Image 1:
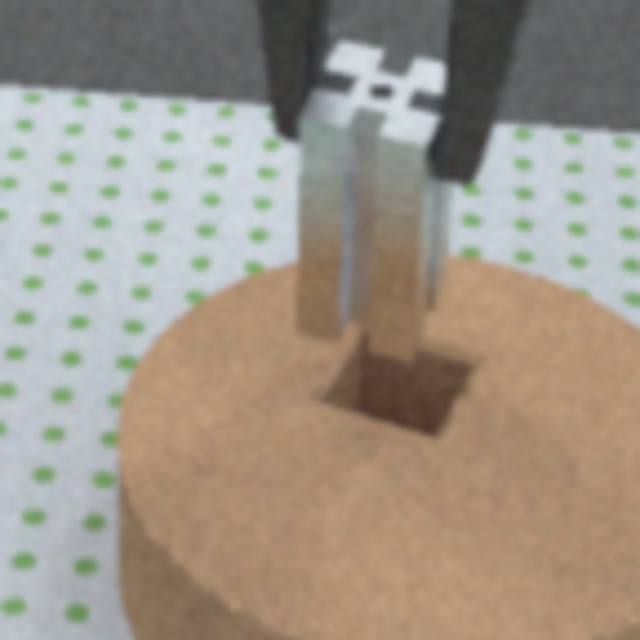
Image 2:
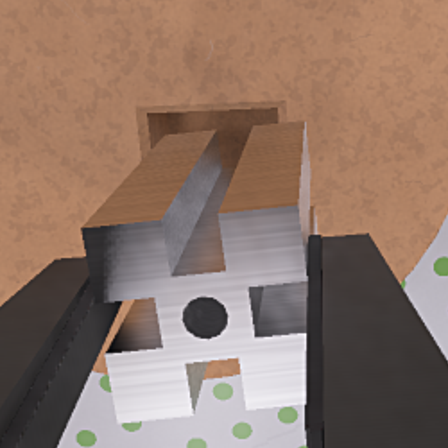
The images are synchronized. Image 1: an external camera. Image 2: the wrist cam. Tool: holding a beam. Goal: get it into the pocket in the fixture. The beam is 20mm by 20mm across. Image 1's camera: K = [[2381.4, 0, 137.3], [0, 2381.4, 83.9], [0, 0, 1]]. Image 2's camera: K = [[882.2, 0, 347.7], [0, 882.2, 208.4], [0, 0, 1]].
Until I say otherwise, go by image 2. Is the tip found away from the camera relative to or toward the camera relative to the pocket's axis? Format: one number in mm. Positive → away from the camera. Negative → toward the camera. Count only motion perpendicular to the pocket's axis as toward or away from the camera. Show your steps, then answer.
Image 2: tip at [244, 195], pocket at [217, 175]
Image 1: tip at [371, 307], pocket at [399, 377]
Let g be the gap along the axis, d the offset away from image 2's camera, and s the offset to the right in image 2
s ≈ 4.7 mm
In image 2 it looks 1.7 mm out along the axis: 0.33 g + 0.94 d - 0.05 s = 1.7
In image 1 it looks 11.1 mm out along the axis: 0.76 g + 0.54 d + 0.37 s = 11.1
Solving: g = 14.5 mm, d = -3.0 mm
Final answer: -3.0
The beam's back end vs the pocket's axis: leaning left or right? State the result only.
left
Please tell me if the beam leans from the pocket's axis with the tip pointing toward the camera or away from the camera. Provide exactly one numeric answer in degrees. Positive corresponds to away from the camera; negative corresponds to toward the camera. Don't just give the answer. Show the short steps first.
If it were straight, the beam would be seen about 20° from end-on
It's seen about 15° from end-on
Its back end leans 20 - 15 = 5° toward the camera, so its tip points away from the camera
Final answer: 5
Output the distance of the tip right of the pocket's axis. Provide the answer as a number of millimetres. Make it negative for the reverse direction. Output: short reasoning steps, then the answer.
Tip at [244, 195], pocket at [217, 175]
Gap along the axis ≈ 14.5 mm
Pushed straight in, it lands at [250, 165]
Its miss has a component of 29.5 px right
Scale that way ≈ 6.28 px/mm
Offset = 29.5 / 6.28 = 4.7 mm
Final answer: 4.7
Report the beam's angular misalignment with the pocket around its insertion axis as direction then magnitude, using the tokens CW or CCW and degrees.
CCW 4
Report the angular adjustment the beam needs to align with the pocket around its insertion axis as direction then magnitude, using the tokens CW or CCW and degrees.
CW 4
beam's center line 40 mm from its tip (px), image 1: [380, 123]
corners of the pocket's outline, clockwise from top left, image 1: [363, 325], [476, 359], [436, 432], [320, 396]
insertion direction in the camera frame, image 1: [0.00, 0.83, 0.56]
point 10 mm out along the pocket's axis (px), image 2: [210, 196]
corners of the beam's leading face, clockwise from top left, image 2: [164, 135], [304, 120], [320, 253], [185, 267]
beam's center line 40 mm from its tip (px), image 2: [212, 293]
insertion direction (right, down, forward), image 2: [-0.05, -0.35, 0.94]
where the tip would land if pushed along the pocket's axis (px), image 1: [366, 373]
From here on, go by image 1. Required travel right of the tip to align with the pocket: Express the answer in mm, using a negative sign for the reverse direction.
5.6
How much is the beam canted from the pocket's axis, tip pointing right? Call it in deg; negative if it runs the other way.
1
